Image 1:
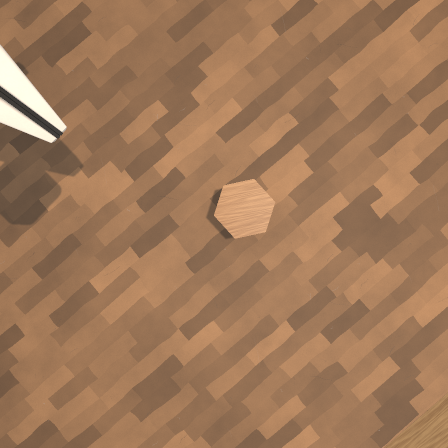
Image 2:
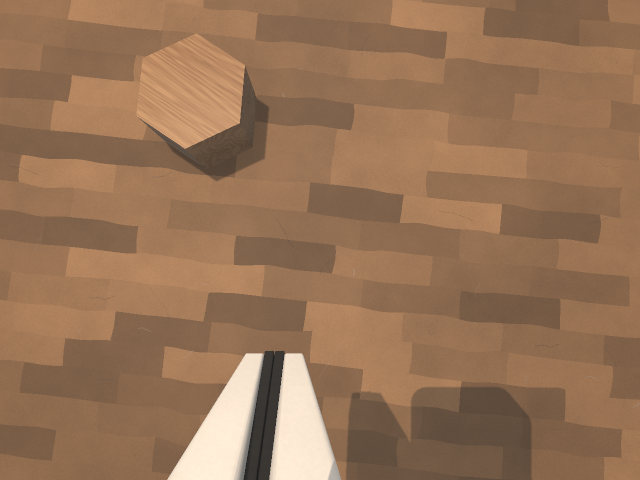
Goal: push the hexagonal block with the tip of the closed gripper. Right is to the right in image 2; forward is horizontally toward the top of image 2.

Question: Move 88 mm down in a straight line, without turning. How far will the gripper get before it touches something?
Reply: All the way
